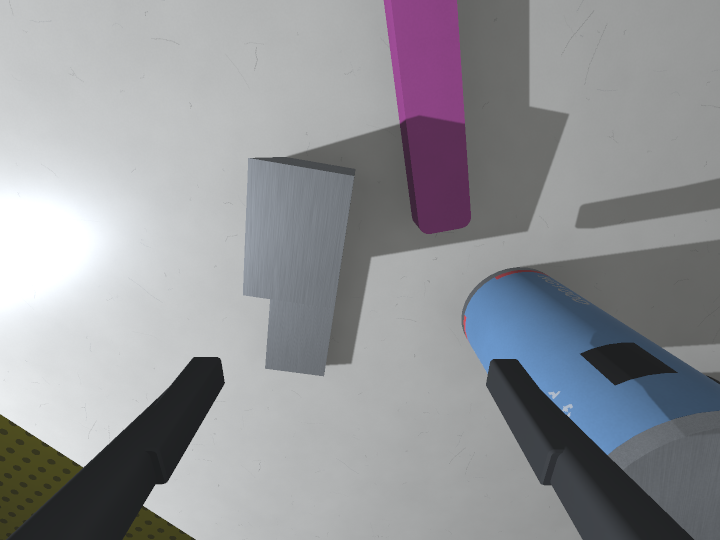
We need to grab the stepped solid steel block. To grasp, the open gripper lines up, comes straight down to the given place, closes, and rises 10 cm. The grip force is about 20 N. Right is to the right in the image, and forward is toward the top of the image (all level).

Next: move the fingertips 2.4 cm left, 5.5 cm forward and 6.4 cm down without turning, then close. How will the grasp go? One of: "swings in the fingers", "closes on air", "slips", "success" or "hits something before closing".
swings in the fingers
